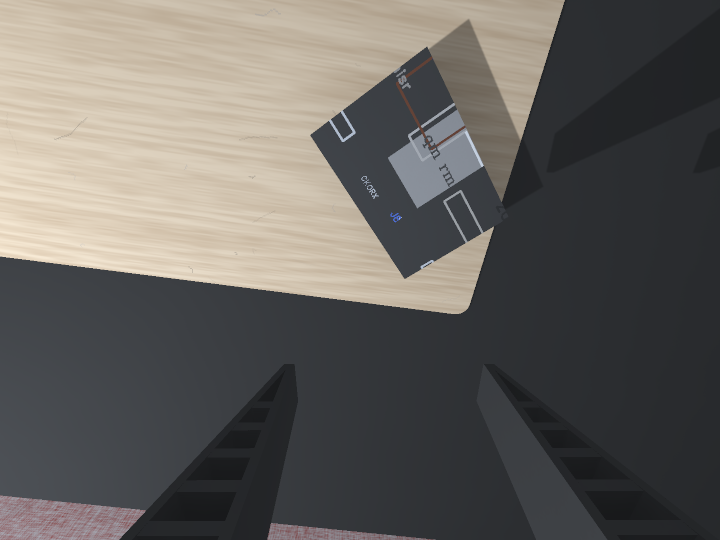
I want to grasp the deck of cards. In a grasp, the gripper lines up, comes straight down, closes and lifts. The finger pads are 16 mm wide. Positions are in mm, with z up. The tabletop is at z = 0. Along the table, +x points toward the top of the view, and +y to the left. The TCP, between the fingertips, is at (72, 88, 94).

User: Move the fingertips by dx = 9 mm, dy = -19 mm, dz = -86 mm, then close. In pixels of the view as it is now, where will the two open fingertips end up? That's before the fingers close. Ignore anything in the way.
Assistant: (354, 267) and (458, 267)

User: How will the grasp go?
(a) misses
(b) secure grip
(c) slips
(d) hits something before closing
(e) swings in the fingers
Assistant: c

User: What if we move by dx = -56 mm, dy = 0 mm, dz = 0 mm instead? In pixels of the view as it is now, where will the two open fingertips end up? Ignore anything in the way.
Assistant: (307, 492) and (459, 492)

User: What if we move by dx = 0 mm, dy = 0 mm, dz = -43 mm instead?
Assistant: (314, 318) and (445, 318)

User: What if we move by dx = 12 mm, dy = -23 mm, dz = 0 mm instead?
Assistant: (364, 353) and (556, 353)
